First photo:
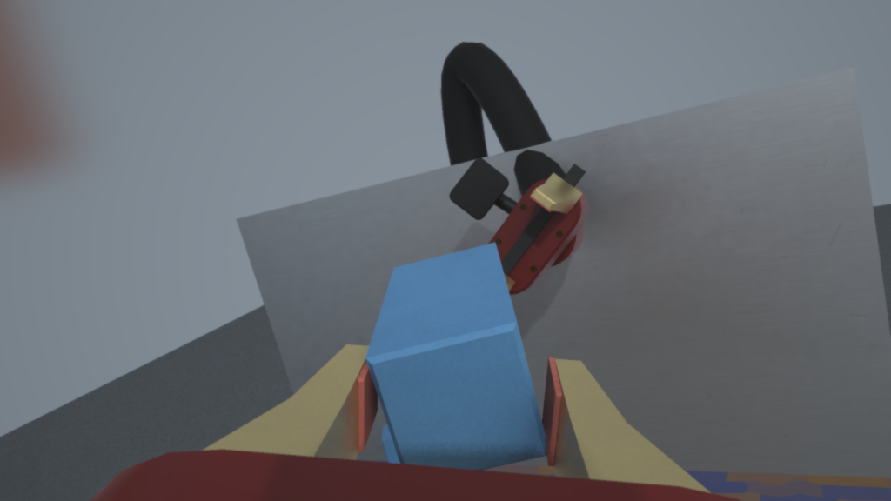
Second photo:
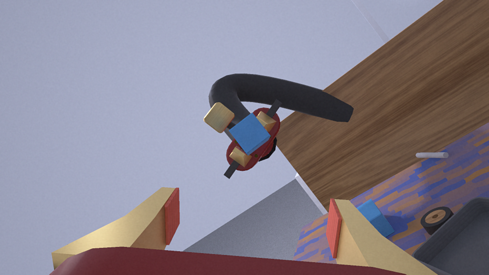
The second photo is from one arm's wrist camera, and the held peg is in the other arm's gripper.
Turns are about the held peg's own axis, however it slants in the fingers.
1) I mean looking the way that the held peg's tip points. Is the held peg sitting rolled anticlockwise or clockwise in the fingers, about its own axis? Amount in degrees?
17.2° anticlockwise
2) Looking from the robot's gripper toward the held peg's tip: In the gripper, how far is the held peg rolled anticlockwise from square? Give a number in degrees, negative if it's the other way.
17.2
